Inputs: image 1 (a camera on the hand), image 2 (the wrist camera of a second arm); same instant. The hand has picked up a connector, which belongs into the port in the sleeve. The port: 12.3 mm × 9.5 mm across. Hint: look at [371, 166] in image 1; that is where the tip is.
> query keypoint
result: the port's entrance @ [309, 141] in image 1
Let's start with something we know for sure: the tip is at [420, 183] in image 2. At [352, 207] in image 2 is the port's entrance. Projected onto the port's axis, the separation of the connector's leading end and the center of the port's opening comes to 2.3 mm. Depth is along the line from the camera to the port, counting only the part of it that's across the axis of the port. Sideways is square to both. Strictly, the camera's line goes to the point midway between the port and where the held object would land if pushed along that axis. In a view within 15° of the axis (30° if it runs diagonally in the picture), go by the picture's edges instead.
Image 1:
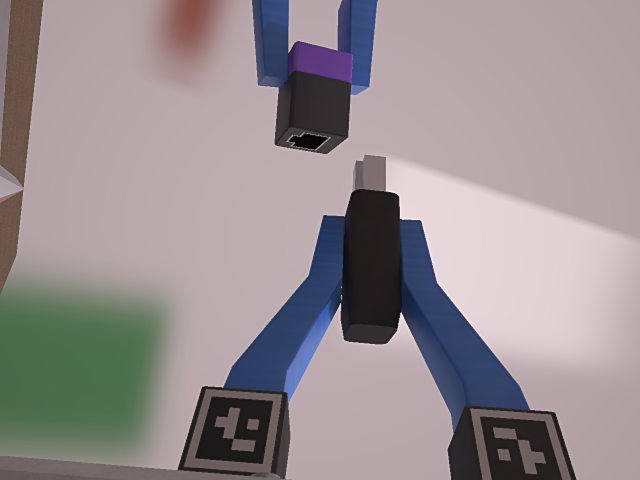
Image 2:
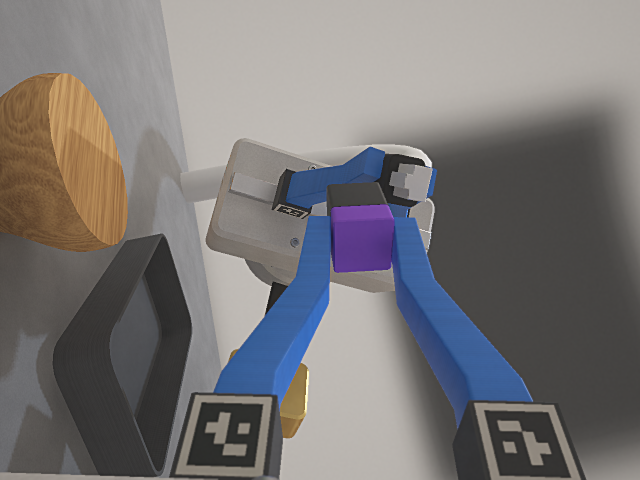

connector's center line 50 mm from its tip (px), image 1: [369, 315]
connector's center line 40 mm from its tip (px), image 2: [383, 177]
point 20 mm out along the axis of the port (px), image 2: [345, 182]
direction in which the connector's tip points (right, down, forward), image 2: [0.18, 0.18, -0.97]
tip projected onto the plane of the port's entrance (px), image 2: [421, 186]
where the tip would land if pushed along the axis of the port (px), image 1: [371, 159]
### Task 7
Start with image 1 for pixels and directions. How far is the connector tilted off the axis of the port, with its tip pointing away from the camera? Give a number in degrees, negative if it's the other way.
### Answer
21
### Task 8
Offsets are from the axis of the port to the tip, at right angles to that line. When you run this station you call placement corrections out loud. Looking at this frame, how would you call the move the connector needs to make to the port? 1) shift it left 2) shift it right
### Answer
1
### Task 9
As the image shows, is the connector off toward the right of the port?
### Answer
Yes
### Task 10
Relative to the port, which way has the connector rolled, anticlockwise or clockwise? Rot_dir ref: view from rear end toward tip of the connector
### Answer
anticlockwise
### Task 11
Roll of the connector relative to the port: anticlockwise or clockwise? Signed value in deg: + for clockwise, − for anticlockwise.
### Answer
-15
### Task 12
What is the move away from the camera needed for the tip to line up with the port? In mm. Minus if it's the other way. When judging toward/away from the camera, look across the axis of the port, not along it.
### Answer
-14
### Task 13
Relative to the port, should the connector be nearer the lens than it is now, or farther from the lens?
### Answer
Nearer
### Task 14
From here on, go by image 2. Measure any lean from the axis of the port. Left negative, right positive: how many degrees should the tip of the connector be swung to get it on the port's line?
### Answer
-14°
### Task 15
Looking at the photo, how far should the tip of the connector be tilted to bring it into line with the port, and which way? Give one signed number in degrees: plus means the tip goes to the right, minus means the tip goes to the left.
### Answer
-14°
